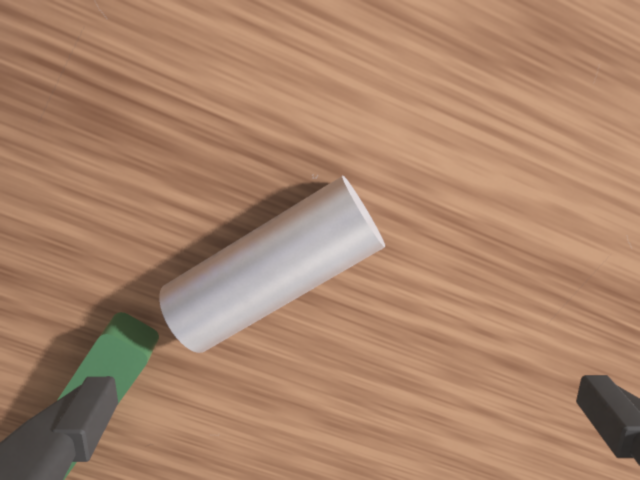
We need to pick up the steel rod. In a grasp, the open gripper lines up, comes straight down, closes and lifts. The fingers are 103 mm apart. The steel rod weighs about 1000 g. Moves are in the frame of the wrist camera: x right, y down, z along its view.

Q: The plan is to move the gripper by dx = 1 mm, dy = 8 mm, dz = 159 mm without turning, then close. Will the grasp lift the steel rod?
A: No

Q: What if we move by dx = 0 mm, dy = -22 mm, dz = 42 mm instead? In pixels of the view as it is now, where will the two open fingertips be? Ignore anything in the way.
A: [170, 278] and [511, 279]

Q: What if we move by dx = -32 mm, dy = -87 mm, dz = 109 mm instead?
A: [137, 112] and [381, 115]

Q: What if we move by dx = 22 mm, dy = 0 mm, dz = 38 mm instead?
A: [243, 353] and [591, 353]

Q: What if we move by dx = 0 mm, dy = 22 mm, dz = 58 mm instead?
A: [183, 408] and [494, 406]

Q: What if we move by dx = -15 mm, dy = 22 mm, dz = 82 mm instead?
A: [159, 387] and [434, 386]

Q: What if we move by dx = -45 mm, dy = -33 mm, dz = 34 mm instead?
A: [4, 239] and [366, 241]

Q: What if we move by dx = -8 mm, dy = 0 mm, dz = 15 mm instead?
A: [106, 373] and [516, 372]
